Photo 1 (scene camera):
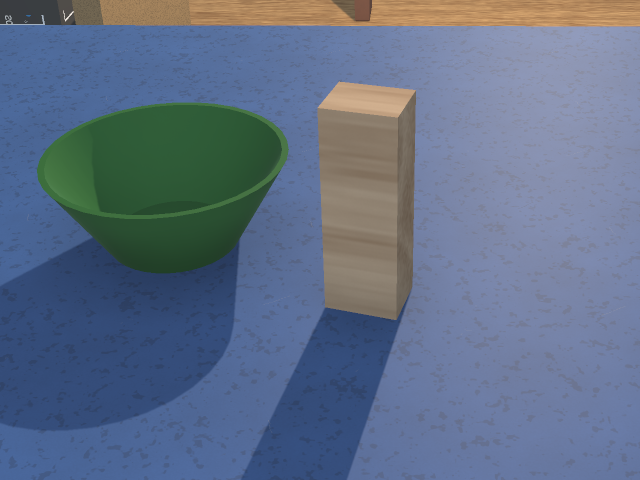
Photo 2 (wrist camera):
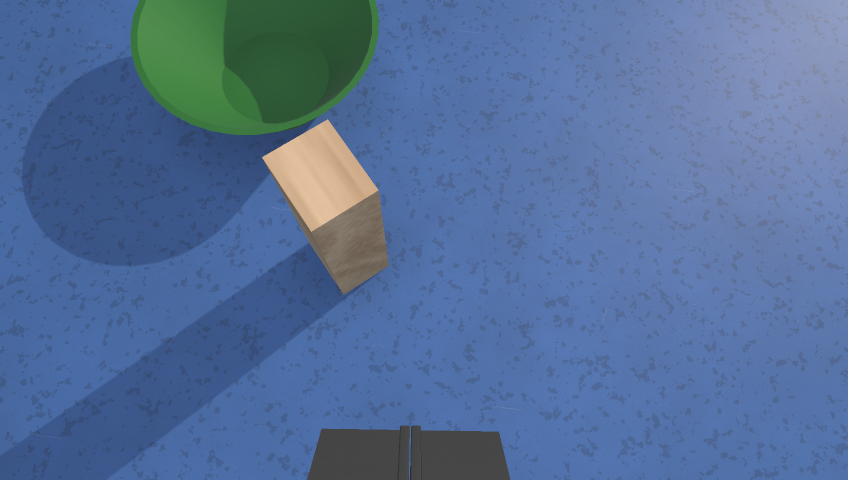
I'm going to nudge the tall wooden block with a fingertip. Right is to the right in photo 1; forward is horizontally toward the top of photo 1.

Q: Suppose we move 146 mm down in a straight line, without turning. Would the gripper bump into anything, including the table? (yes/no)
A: no
